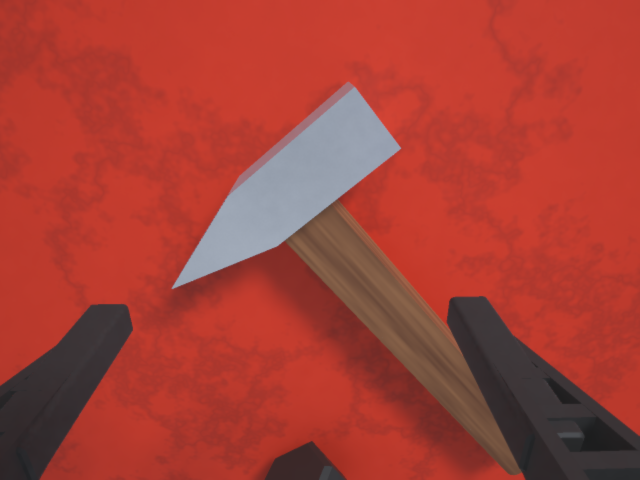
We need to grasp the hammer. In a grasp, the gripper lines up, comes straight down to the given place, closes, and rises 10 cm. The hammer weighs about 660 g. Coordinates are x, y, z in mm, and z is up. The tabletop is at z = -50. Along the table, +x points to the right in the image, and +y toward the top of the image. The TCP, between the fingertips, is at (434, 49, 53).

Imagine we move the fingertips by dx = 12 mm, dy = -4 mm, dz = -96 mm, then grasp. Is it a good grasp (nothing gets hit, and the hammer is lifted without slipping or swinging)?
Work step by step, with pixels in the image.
Open fingertips: (240, 202) and (410, 199)
Their height above the table: 7 mm
Way in: a finger hits the hammer at (211, 223).
Answer: No.
